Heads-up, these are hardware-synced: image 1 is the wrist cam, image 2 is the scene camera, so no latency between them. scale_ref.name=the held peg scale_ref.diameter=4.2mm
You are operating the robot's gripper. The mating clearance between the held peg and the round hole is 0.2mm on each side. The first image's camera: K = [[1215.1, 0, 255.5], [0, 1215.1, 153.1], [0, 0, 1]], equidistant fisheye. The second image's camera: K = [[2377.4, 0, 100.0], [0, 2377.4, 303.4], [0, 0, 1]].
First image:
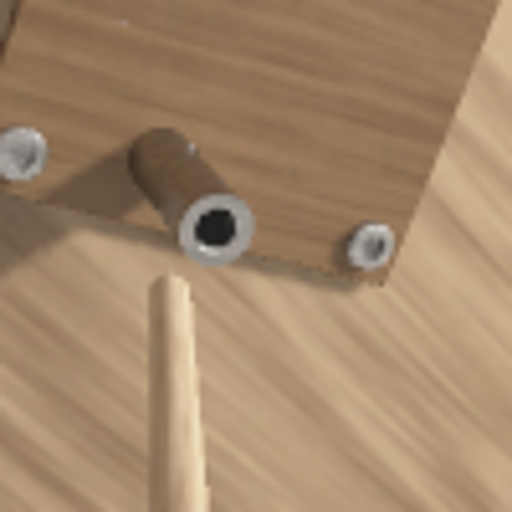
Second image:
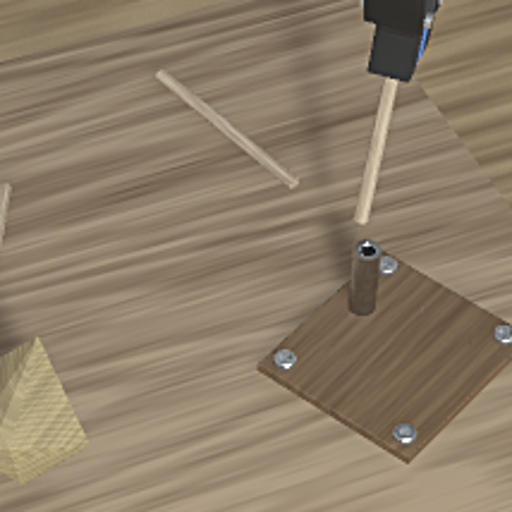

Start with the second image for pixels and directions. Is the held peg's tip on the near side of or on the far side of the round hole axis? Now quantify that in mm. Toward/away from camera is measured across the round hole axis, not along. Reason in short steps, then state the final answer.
The second image: tip at (360, 219), round hole at (367, 249)
The first image: tip at (169, 293), round hole at (217, 230)
Let g be the gap along the axis, d the offset away from the second image's camera, and s the offset to the right in the second image
s ≈ -3.0 mm
In the second image it looks 8.4 mm out along the axis: 0.7 g + 0.71 d = 8.4
In the first image it looks -7.8 mm across the axis (right is positive): -0.91 d + 0.41 s = -7.8
Solving: g = 4.7 mm, d = 7.2 mm
So: Far side, 7.2 mm
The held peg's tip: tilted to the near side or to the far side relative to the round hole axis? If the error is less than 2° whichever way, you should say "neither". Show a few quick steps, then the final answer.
If it were straight, the held peg would be seen about 45° from end-on
It's seen about 59° from end-on
Its back end leans 59 - 45 = 14° to the far side, so its tip points to the near side
So: Near side
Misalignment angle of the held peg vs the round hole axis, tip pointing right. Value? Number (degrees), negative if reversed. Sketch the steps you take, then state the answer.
Tip at (360, 219)
30 mm back along its center line: (380, 129)
If it were straight, that would be at (368, 143)
The difference has a component of 10.1 px right
At about 3.61 px/mm, that's 10.1 / 3.61 = 2.8 mm
Its back end leans asin(2.8 / 30) = 5° that way, so its tip points left
So: -5
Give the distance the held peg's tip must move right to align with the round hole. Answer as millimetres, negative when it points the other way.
3.0
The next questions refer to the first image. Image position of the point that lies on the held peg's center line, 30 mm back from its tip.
(175, 441)
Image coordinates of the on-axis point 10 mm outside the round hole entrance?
(247, 268)
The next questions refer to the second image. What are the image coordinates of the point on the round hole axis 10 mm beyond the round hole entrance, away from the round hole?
(370, 225)
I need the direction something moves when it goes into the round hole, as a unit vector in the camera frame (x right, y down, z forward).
[0.01, 0.68, 0.73]
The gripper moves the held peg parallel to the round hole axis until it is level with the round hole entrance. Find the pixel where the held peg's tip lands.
(359, 230)
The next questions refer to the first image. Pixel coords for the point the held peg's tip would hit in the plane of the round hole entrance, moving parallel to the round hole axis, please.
(157, 275)
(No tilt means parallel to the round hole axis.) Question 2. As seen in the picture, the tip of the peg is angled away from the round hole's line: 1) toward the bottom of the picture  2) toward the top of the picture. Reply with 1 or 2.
1
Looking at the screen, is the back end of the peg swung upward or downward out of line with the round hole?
upward
